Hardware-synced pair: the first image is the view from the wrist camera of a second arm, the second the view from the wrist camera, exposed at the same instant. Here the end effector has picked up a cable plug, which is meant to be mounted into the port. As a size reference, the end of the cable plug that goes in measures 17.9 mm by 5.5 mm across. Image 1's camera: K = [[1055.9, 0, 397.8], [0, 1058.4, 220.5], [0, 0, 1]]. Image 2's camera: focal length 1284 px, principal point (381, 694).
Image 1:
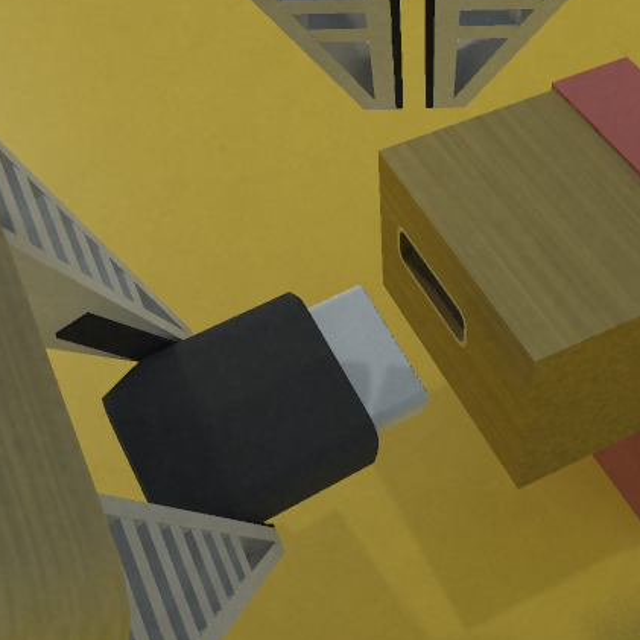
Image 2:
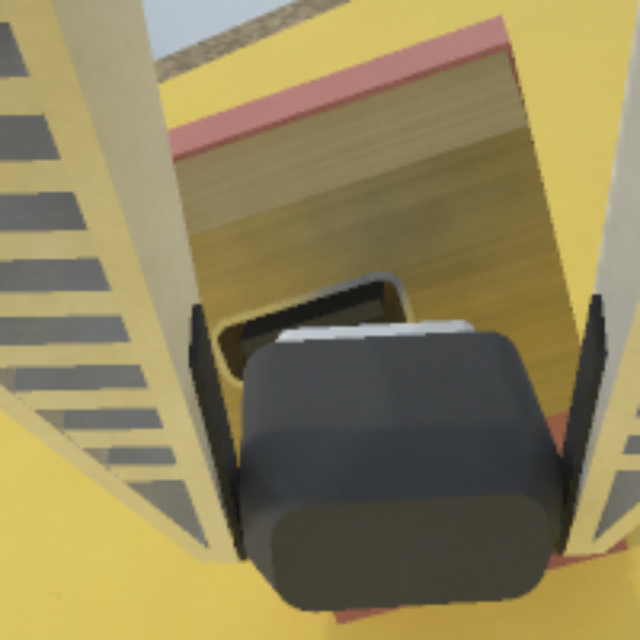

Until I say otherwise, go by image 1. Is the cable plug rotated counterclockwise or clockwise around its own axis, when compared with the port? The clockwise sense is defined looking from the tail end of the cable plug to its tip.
clockwise
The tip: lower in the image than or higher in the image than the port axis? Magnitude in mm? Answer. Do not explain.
5.4 mm lower
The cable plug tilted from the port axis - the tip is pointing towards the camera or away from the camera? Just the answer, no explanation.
away
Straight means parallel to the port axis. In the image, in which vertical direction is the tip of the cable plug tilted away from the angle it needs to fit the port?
Up
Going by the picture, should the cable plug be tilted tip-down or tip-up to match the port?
tip-down
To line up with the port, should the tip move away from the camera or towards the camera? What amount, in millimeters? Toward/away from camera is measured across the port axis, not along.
3.7 mm away
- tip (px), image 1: (391, 345)
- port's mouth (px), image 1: (430, 285)
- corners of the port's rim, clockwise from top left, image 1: (399, 226), (464, 318), (463, 346), (400, 255)
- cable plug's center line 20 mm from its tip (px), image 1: (251, 415)
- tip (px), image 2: (376, 353)
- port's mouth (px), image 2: (311, 331)
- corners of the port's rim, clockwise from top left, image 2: (212, 330), (392, 274), (410, 332), (235, 385)
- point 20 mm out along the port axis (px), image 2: (301, 426)
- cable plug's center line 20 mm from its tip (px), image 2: (393, 454)
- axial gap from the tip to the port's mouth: 9.2 mm
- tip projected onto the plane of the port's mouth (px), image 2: (376, 313)
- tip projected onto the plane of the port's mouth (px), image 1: (454, 319)
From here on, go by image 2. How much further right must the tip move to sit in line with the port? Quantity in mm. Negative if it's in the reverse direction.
-6.1
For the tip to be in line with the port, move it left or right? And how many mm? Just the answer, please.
6.1 mm left
